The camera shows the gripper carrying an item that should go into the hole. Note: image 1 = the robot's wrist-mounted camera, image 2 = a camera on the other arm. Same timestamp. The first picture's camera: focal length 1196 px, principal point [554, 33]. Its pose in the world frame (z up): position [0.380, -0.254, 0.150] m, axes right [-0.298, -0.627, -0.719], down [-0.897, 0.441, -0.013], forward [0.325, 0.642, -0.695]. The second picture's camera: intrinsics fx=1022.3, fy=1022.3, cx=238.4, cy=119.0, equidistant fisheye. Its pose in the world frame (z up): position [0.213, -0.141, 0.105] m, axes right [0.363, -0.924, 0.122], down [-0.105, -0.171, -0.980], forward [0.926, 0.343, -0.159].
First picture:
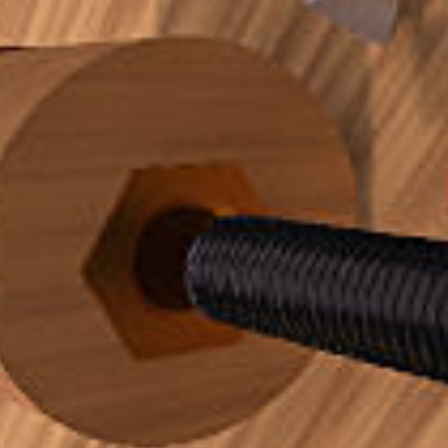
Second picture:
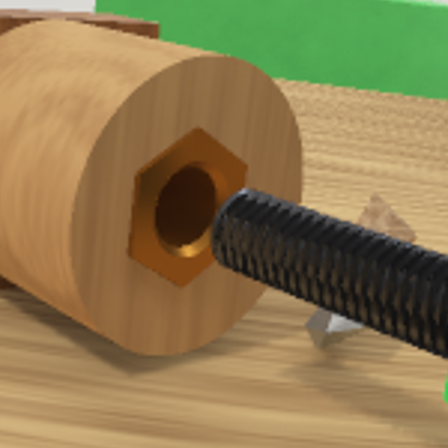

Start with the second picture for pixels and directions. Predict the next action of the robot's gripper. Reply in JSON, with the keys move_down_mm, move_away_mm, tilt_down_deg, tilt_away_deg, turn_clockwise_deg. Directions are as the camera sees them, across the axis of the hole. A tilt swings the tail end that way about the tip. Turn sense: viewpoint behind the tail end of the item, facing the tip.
{"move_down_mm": 0.0, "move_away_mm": -0.1, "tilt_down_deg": 0, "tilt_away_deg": 0, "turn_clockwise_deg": 0}
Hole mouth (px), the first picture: [189, 259]
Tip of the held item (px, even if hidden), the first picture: [233, 267]
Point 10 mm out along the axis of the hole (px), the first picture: [216, 264]
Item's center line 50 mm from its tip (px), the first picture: [404, 302]
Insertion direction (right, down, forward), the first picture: [-0.69, 0.04, 0.72]
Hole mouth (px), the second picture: [192, 209]
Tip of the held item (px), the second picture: [239, 228]
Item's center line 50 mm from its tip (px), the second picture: [413, 294]
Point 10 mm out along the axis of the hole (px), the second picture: [220, 220]
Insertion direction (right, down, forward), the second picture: [-0.70, -0.20, 0.69]
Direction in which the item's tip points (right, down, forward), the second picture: [-0.70, -0.20, 0.69]
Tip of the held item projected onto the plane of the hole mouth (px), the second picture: [192, 209]
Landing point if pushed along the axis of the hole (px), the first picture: [189, 258]
